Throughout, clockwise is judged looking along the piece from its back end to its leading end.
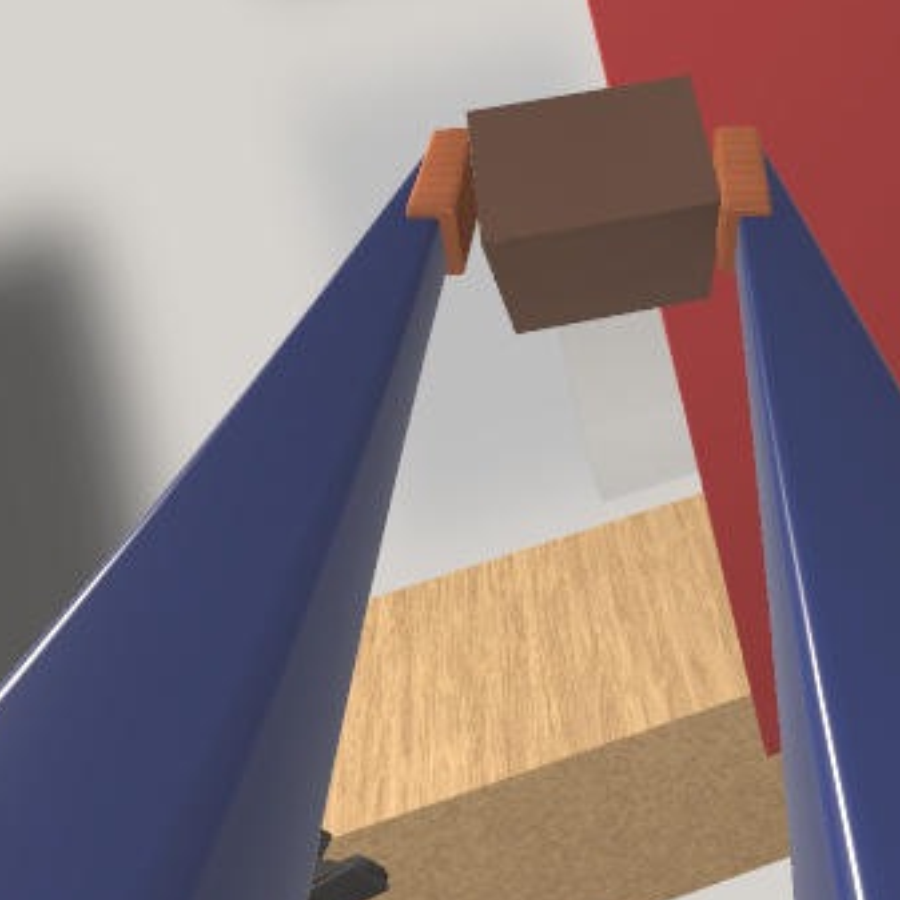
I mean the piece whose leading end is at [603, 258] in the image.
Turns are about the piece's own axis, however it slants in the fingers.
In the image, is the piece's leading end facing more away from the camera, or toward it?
away
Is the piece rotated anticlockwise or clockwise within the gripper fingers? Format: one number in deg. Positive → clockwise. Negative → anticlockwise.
-11.0
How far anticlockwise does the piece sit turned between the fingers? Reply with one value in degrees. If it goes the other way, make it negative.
11.0
